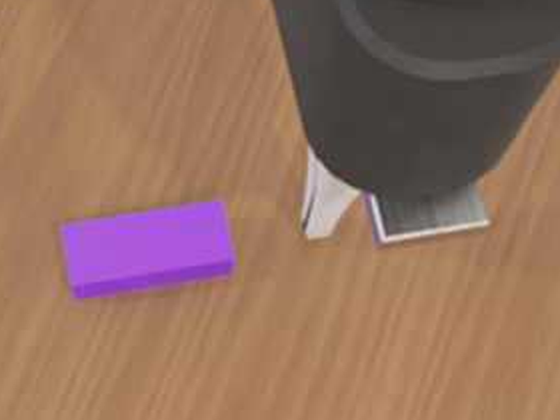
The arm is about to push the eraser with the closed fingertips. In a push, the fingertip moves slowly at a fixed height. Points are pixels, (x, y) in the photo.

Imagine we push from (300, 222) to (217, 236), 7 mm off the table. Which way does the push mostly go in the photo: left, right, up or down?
left

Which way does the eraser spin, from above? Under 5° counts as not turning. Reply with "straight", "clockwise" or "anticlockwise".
straight
